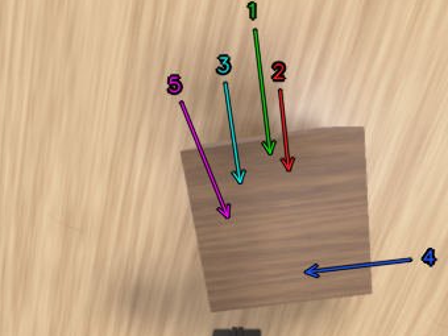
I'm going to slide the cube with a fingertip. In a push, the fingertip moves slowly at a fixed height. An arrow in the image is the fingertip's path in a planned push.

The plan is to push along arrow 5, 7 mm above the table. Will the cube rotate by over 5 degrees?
Yes.

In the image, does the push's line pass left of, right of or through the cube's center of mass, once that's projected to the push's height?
Left of it

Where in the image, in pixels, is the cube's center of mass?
(276, 205)

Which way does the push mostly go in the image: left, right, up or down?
down
